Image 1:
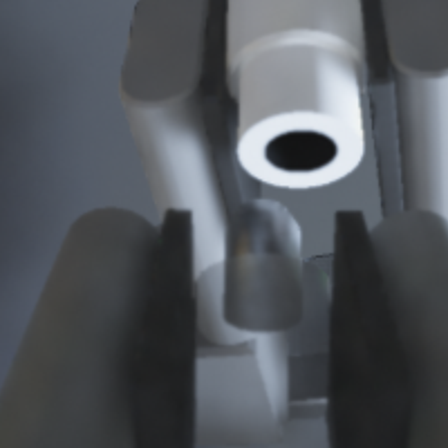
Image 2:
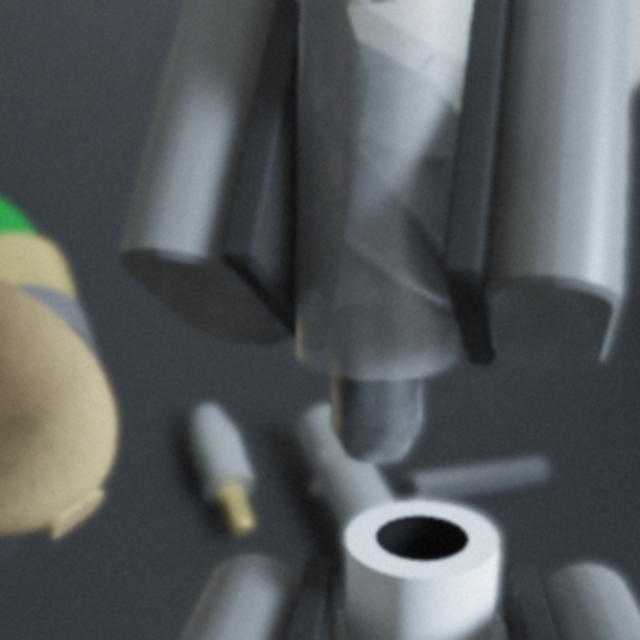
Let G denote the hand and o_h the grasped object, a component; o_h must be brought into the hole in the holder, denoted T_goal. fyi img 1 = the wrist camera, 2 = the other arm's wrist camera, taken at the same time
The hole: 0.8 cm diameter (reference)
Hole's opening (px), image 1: (300,151)
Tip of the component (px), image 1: (261,213)
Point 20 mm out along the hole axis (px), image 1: (308,322)
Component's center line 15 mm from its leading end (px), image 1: (263,348)
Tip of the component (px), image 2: (375,451)
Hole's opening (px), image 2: (422,537)
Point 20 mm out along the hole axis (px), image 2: (431,310)
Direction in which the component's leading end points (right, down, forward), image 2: [-0.04, 0.97, 0.24]
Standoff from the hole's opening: 8 mm
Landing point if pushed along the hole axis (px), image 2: (374,532)
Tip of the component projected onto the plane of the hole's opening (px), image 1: (261,152)
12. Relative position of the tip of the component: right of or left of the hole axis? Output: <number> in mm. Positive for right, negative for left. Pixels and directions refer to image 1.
-4
